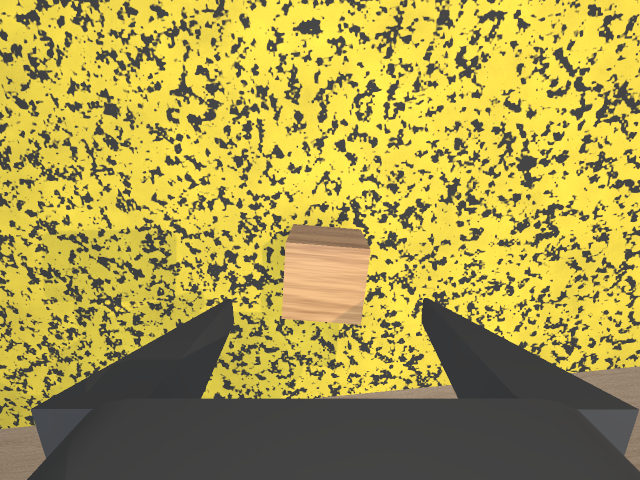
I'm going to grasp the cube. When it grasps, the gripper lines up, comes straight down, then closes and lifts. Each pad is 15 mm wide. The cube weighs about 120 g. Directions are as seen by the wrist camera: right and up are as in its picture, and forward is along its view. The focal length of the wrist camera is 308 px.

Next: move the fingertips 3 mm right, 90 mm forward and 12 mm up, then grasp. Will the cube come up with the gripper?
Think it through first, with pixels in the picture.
Open fingertips: (266, 272) and (390, 271)
Their height above the table: 16 mm
Way in: clear.
The fingers overlap it by 42 mm from their tips.
Width at the pads: 59 mm
Once gripped, the pads press on it head-on.
Weight: about 120 g
Center of mass: (324, 270), 7 mm horizontally from the middle of where it's gripped
The pads can hold that.
Answer: Yes.

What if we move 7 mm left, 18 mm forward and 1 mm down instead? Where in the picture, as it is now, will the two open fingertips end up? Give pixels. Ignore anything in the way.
(229, 305) and (400, 305)

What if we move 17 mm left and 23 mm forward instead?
(216, 302) and (383, 301)

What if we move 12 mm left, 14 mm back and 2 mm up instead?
(201, 312) and (406, 311)

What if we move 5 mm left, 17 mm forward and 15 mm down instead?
(233, 327) and (405, 327)
